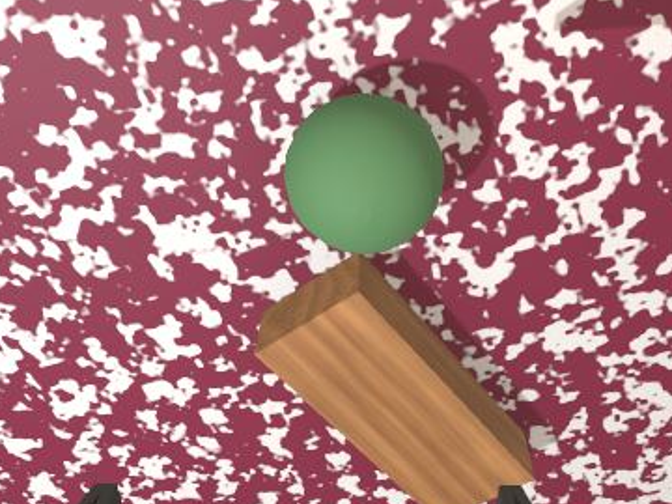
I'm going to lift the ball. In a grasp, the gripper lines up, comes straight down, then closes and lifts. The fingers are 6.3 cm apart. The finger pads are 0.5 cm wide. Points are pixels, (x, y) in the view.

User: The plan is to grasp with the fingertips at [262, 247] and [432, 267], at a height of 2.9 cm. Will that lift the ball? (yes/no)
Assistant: no
